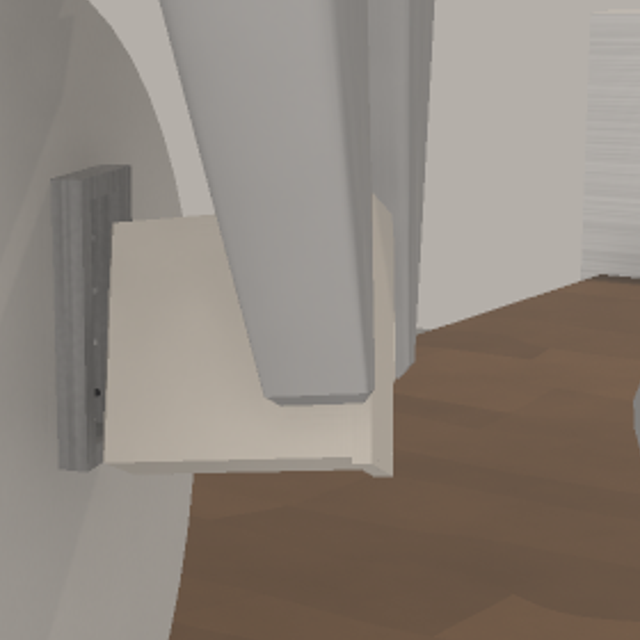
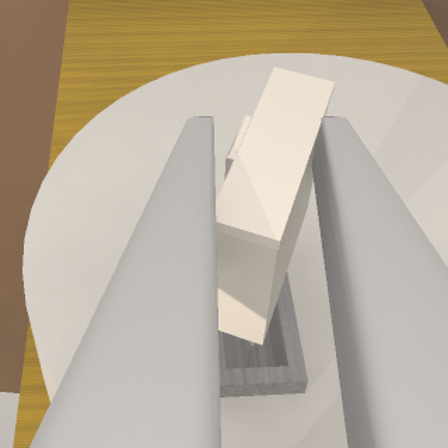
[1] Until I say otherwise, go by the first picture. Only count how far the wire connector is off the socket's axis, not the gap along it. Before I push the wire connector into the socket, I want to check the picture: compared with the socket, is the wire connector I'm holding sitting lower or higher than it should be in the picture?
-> lower
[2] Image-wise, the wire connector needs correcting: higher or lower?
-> Higher
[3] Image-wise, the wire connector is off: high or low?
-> Low
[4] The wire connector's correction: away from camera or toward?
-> Away from the camera.
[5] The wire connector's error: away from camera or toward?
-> Toward the camera.
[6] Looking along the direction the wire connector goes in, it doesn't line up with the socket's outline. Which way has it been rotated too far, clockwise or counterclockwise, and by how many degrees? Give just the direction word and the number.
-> clockwise 24
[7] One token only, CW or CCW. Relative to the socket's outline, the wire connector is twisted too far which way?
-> CW
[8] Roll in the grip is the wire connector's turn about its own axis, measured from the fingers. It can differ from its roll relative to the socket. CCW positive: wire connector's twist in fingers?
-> -20°
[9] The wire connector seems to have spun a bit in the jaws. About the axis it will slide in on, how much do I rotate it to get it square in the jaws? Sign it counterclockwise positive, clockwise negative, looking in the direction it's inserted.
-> 20°
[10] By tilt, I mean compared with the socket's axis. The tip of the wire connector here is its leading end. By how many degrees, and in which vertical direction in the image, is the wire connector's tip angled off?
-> 7° down
